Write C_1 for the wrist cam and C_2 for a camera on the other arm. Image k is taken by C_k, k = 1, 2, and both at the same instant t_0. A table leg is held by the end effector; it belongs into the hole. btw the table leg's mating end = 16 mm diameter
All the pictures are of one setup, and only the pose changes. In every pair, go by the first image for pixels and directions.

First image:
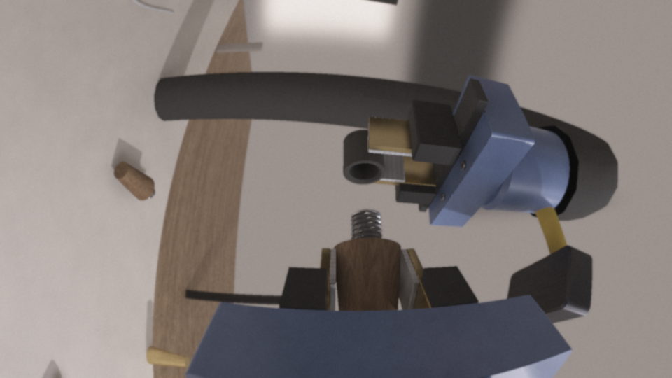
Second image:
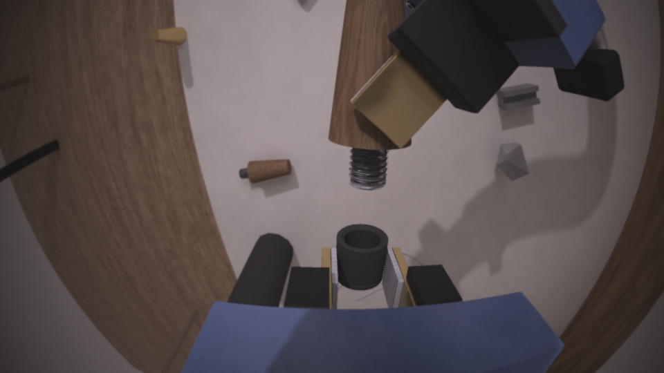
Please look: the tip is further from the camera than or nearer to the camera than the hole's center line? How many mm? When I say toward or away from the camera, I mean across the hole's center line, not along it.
0 mm

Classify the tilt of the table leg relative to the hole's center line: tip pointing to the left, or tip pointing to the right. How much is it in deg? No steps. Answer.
0°
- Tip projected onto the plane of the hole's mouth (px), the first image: (364, 173)

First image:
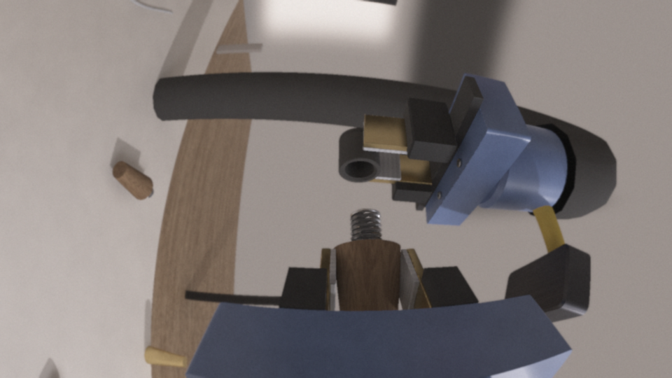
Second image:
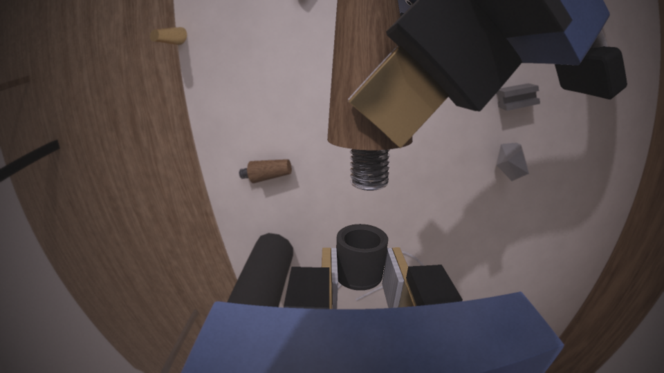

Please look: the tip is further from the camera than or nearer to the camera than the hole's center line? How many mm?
0 mm

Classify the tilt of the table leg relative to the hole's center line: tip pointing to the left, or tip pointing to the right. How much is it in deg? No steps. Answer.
1° left
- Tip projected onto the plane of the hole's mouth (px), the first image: (363, 171)

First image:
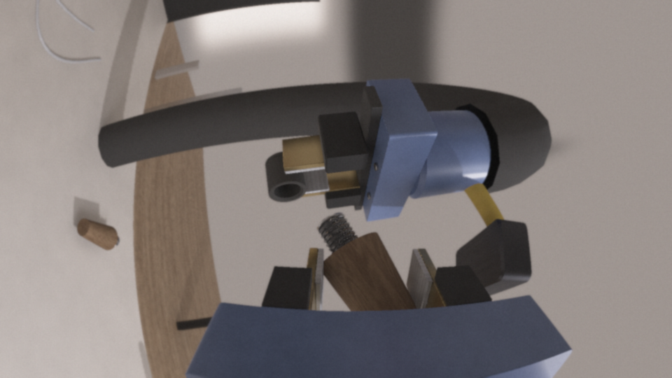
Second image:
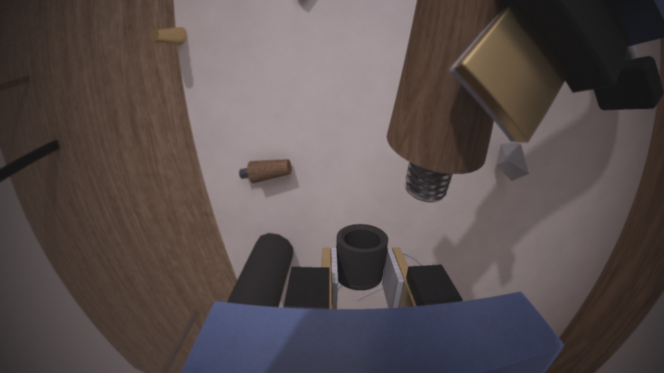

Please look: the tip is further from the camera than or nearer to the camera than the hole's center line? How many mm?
18 mm nearer

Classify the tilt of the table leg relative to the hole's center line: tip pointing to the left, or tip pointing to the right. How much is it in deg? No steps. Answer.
17° left
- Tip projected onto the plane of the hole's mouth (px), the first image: (317, 169)
